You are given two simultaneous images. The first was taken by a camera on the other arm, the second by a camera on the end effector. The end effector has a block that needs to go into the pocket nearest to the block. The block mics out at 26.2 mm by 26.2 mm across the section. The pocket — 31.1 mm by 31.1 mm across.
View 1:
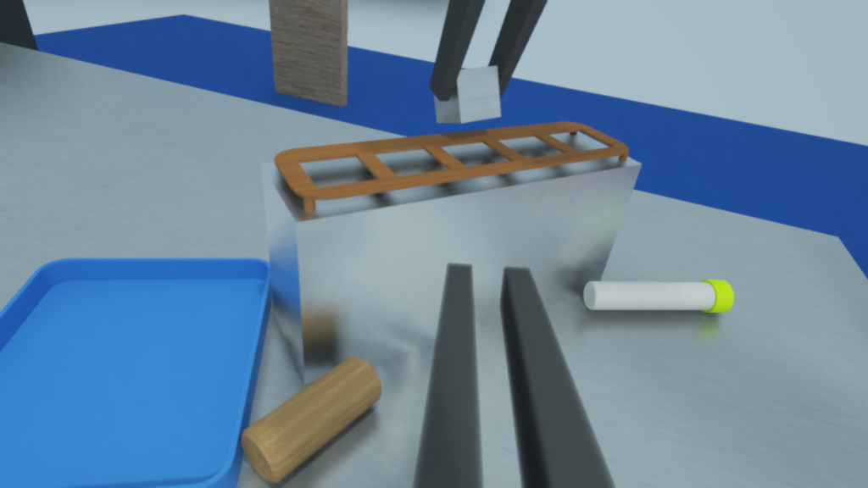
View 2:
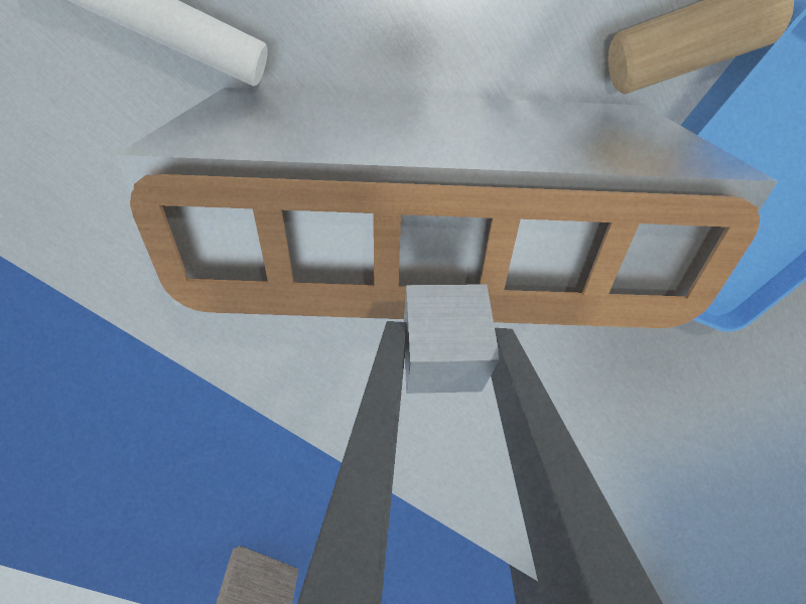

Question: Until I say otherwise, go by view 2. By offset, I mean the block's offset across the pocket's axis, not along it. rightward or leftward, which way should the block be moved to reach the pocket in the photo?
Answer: rightward
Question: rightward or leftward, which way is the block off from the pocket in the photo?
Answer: leftward
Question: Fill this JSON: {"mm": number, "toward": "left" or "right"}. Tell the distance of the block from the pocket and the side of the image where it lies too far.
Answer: {"mm": 2.0, "toward": "left"}
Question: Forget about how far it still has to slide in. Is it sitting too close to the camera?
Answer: No
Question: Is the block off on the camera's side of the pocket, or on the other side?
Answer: the other side
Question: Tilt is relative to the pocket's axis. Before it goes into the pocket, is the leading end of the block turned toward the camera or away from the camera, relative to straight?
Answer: toward
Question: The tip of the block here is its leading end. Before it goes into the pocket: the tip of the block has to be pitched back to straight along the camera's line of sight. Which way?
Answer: Away from the lens
